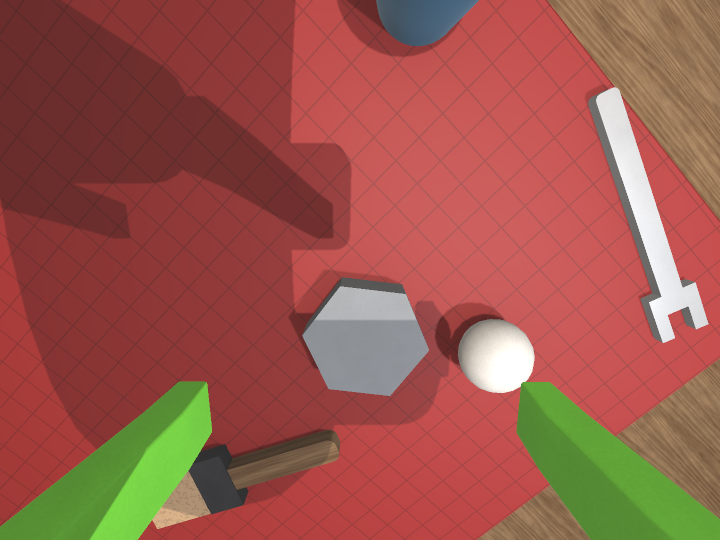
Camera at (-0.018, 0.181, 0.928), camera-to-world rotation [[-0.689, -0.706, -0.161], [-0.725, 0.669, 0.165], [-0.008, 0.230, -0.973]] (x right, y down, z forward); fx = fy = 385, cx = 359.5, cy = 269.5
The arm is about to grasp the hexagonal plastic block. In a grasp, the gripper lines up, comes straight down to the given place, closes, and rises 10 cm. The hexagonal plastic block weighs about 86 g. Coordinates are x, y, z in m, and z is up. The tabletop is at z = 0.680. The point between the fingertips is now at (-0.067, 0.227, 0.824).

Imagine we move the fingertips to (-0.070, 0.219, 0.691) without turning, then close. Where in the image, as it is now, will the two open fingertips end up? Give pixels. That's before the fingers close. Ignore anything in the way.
(303, 282) and (450, 282)

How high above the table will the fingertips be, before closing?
0.011 m

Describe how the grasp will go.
It slips out as the fingers close.
